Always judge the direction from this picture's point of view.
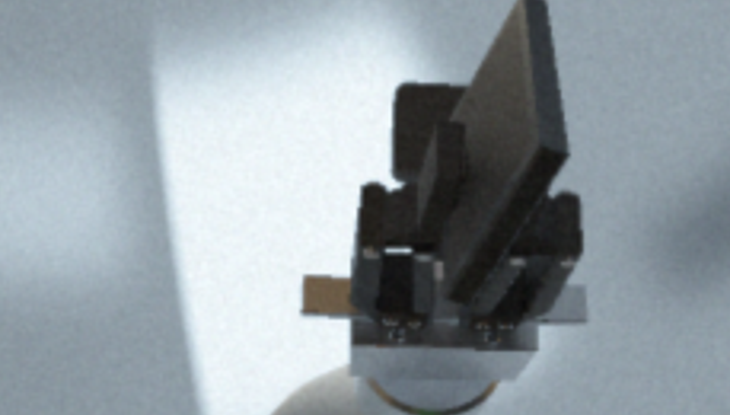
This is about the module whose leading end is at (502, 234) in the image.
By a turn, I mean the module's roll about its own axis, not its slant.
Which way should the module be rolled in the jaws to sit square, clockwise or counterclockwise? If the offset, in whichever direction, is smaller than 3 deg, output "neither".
counterclockwise
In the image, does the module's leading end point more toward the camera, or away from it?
toward
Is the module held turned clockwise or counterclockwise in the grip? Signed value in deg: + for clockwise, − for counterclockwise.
+18.7
